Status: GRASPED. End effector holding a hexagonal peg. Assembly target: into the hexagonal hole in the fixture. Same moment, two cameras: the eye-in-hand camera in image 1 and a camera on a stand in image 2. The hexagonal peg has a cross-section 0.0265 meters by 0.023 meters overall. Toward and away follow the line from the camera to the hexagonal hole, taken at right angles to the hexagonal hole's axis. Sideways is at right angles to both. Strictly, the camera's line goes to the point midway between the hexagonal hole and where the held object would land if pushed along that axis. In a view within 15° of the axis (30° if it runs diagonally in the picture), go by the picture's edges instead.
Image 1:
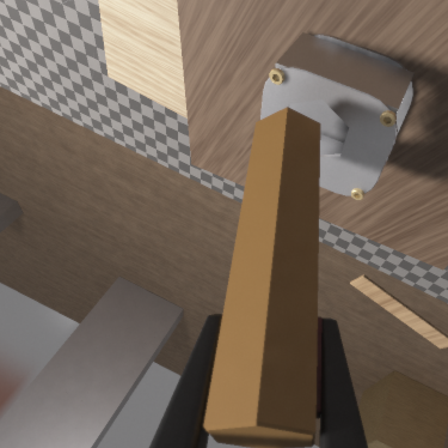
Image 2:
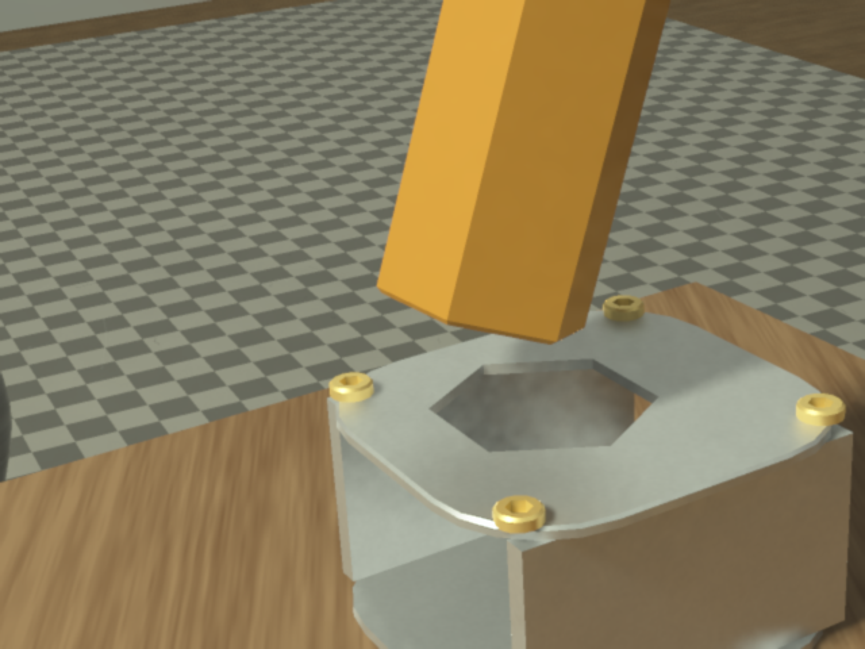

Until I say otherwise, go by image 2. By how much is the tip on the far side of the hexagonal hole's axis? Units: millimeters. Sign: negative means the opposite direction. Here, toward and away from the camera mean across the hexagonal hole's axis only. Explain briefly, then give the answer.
Image 2: tip at (480, 312), hexagonal hole at (543, 402)
Image 1: tip at (288, 136), hexagonal hole at (315, 130)
Let g be the gap along the axis, d the offset away from image 2's camera, and s the offset to the right in image 2
s ≈ -7.2 mm
In image 2 it looks 11.2 mm out along the axis: 0.9 g + 0.44 d + 0.01 s = 11.2
In image 1 it looks 6.9 mm out along the axis: 0.65 g - 0.73 d + 0.21 s = 6.9
Solving: g = 12.7 mm, d = -0.3 mm
So: -0.3
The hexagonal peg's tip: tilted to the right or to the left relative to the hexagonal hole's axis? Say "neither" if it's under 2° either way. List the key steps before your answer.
Tip at (480, 312)
30 mm back along its center line: (541, 69)
If it were straight, that would be at (468, 69)
The difference has a component of 73.2 px to the right
At about 8.66 px/mm, that's 73.2 / 8.66 = 8.5 mm
Its tail end leans asin(8.5 / 30) = 16° that way, so its tip points to the left
So: left
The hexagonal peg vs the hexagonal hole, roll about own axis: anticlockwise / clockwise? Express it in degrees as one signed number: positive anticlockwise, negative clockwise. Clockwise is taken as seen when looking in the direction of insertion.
9
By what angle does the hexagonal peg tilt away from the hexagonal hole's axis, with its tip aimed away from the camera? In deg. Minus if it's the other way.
-11
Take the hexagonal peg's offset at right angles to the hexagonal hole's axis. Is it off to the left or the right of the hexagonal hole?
left
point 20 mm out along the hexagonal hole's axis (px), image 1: (295, 161)
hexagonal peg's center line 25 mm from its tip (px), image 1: (284, 185)
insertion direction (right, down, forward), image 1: [0.38, -0.71, 0.59]
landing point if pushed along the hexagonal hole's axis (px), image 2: (485, 406)
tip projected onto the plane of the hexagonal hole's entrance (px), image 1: (301, 117)
